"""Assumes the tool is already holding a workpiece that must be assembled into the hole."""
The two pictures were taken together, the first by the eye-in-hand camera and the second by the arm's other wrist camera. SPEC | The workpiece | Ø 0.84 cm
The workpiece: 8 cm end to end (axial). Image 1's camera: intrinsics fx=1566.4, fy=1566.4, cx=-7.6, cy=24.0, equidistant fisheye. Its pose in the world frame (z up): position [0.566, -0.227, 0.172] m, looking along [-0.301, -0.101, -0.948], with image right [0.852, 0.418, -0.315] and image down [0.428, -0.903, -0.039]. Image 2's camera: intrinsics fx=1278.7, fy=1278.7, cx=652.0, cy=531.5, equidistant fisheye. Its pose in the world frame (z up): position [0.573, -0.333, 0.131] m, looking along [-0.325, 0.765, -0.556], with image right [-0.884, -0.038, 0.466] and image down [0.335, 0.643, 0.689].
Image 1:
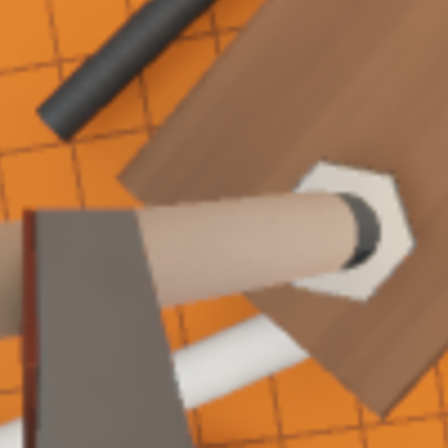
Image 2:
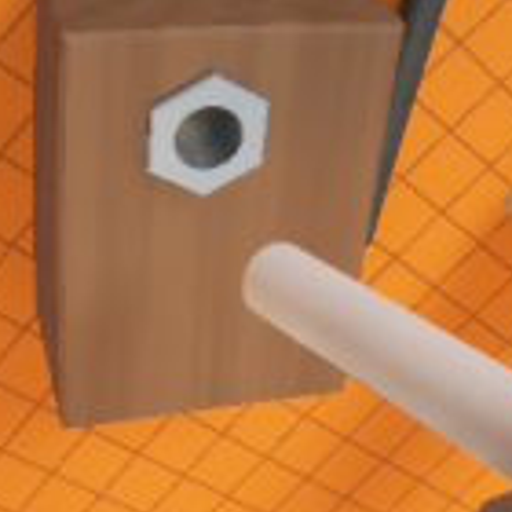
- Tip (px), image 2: (274, 279)
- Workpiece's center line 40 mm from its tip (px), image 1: (87, 268)
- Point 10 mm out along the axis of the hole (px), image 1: (333, 239)
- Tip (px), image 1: (318, 232)

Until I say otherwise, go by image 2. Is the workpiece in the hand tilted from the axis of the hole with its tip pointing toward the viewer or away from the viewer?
Away

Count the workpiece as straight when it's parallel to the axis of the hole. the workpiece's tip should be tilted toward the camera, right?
yes
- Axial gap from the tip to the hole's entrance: 29.3 mm
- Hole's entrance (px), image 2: (208, 138)
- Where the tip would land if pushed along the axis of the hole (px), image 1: (346, 209)

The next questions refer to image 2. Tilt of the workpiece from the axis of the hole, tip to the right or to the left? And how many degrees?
Left, 19 deg
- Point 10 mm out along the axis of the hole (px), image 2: (225, 176)

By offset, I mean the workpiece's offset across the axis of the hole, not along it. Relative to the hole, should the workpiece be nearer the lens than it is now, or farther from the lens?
Nearer
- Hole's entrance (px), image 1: (342, 231)
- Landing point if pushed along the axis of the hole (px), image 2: (217, 153)
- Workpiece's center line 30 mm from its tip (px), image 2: (440, 381)
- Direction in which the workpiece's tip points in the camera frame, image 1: [0.62, 0.04, 0.78]

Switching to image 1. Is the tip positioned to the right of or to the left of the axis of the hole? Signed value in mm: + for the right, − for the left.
0.5

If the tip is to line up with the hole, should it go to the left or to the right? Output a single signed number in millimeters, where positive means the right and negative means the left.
-0.5
